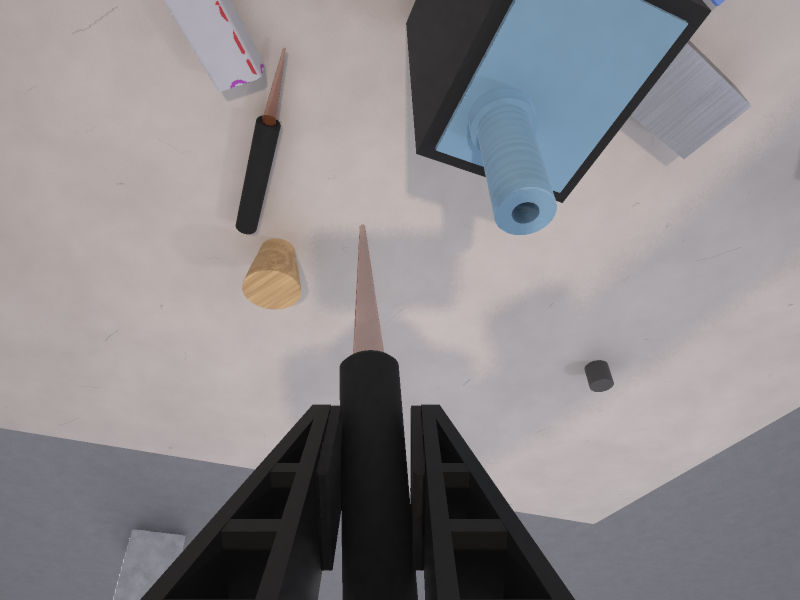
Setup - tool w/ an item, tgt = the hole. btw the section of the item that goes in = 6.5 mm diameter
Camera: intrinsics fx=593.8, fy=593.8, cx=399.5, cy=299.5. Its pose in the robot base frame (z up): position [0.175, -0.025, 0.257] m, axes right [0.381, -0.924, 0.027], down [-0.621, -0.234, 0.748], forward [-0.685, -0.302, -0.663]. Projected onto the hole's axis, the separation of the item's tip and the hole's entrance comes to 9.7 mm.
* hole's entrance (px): [525, 213]
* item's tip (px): [362, 226]
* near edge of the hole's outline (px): [525, 202]
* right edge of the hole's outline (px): [539, 211]
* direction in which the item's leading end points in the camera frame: [-0.07, -0.80, 0.60]
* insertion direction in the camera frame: [-0.03, -0.75, 0.66]
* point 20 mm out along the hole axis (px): [540, 269]
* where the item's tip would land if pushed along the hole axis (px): [362, 200]
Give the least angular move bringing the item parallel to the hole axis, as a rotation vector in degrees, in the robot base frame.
[-4, 3, 0]
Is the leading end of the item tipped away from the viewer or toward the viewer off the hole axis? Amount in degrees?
5° toward
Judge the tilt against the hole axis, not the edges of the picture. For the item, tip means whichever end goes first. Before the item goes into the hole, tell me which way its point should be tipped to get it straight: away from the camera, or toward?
Away
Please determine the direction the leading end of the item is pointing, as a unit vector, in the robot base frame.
[0.06, 0.07, -1.00]
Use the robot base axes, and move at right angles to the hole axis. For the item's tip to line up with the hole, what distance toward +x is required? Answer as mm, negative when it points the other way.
10.9
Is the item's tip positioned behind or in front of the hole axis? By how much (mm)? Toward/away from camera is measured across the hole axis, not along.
11.1 mm in front
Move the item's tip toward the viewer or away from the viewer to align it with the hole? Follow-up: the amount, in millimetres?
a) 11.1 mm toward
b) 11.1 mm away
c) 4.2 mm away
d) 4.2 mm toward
b
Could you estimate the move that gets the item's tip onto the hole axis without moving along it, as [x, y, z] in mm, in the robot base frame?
[10.9, -39.6, 0.0]
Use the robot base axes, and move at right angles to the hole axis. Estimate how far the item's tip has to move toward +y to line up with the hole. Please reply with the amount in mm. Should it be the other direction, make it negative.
-39.6
